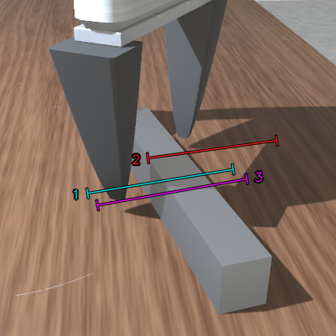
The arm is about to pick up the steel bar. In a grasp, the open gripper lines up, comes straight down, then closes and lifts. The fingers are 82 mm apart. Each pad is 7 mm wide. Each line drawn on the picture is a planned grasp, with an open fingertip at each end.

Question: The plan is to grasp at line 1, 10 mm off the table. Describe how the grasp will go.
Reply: It's held firmly, and lifts cleanly.
